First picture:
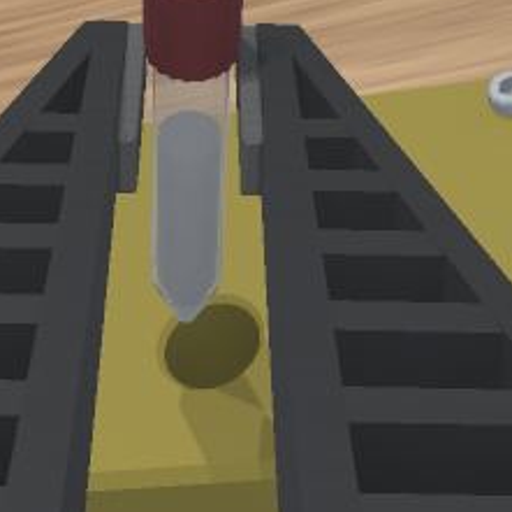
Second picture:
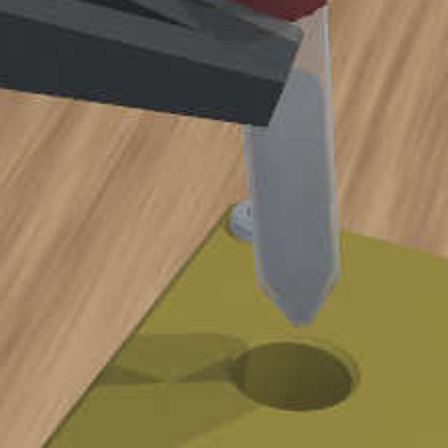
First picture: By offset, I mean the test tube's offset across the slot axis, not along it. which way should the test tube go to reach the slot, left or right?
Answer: right
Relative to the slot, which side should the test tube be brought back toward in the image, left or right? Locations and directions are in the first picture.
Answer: Right
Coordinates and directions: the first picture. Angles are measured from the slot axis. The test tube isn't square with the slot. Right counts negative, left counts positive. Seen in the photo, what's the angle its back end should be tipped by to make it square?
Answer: 15°
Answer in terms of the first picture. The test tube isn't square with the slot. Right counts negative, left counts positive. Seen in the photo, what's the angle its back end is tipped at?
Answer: -15°
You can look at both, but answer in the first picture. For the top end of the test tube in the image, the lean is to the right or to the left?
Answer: right
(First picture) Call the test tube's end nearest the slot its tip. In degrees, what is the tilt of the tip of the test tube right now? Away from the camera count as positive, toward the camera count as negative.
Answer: +10°
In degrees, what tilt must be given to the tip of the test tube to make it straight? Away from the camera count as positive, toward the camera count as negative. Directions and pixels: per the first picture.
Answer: -10°
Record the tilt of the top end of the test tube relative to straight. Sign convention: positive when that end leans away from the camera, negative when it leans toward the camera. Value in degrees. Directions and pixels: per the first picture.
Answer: -10°
